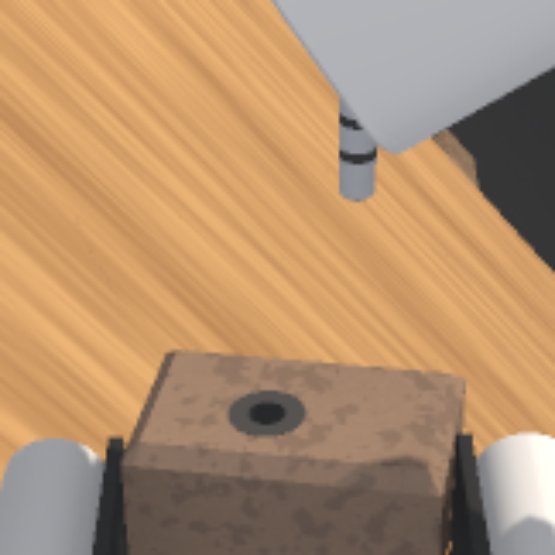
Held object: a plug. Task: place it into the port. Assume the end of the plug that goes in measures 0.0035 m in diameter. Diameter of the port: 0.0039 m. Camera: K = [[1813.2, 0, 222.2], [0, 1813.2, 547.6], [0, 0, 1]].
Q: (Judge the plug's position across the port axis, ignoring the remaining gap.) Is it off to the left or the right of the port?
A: right
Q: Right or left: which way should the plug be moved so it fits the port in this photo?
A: left
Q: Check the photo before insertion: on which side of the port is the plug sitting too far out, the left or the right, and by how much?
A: The right, 9.3 mm
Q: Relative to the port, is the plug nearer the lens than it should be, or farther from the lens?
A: Farther
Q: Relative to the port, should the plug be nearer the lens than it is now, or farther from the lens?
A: Nearer
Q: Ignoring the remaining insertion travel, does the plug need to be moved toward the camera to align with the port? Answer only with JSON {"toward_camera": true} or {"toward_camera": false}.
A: {"toward_camera": true}
